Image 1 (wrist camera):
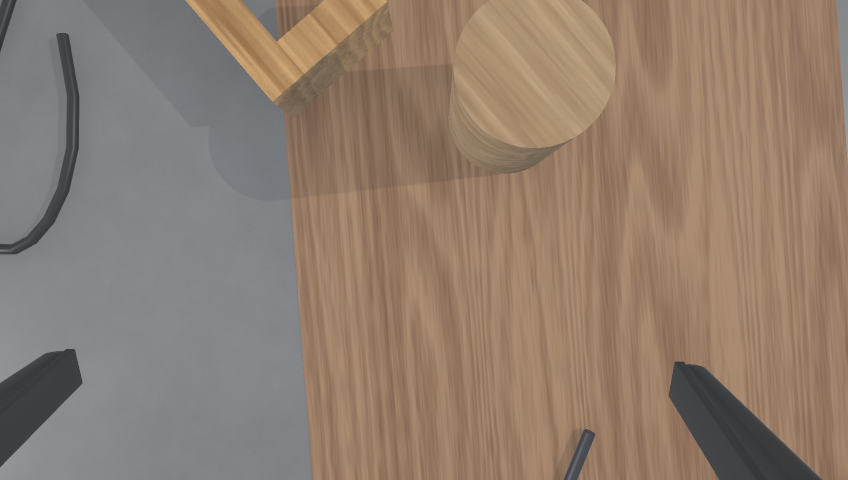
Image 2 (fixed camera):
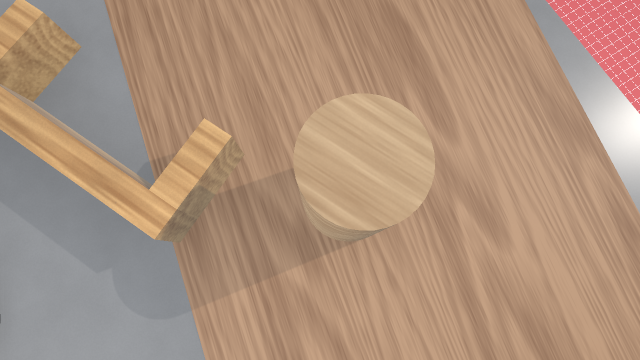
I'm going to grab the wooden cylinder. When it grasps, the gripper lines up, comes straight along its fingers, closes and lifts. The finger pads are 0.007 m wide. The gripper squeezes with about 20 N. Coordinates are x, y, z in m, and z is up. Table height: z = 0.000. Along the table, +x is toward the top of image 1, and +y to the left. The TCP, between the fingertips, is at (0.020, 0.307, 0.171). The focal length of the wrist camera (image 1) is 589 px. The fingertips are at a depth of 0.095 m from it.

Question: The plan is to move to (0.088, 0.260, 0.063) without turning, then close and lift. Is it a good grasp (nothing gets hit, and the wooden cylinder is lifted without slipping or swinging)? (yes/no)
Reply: yes
